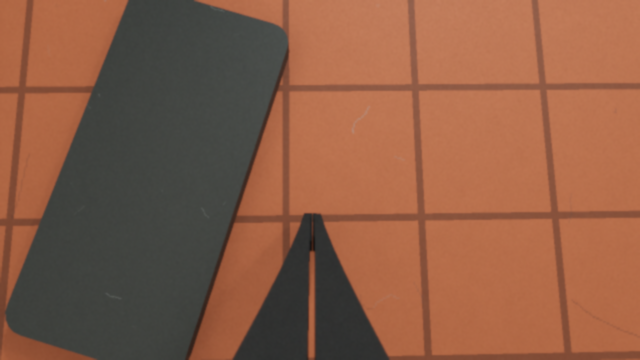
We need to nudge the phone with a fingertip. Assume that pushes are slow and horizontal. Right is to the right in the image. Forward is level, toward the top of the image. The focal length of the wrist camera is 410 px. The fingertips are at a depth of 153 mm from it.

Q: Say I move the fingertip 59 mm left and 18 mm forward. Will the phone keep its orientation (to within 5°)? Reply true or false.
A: true
